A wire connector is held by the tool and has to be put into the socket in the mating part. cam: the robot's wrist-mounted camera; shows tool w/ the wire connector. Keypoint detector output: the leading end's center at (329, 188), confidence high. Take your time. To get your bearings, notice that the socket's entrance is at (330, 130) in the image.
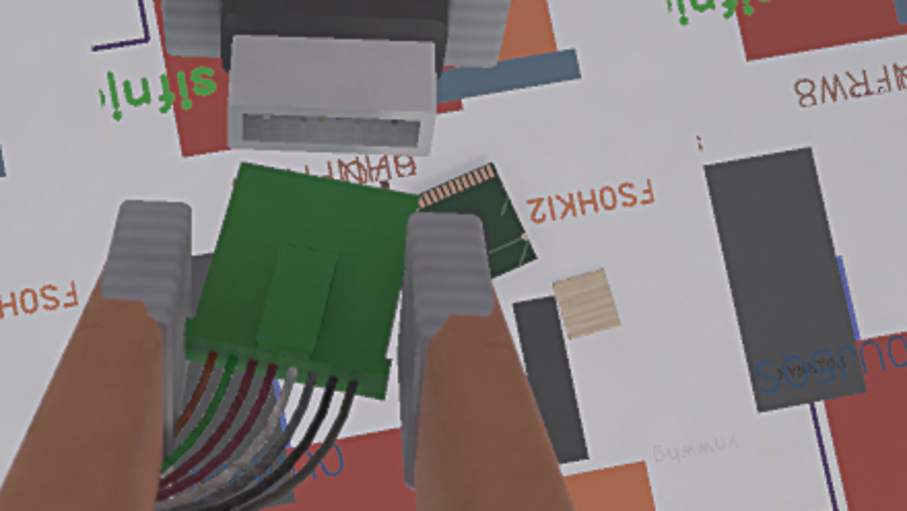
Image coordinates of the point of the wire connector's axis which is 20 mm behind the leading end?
(287, 349)

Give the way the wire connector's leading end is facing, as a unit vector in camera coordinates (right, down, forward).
[0.24, -0.82, 0.51]

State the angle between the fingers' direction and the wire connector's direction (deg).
29 deg

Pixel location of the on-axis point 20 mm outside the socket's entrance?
(325, 284)

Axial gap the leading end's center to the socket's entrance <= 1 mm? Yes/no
no

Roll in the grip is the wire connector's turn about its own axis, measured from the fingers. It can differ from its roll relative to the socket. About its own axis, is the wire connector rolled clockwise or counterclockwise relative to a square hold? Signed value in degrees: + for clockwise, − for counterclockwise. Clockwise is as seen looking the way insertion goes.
0

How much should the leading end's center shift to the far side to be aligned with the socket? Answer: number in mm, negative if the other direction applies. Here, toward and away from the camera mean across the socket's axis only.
1.8

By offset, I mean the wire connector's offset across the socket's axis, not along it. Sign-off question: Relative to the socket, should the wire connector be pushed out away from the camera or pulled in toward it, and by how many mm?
Out away from the camera, 1.8 mm
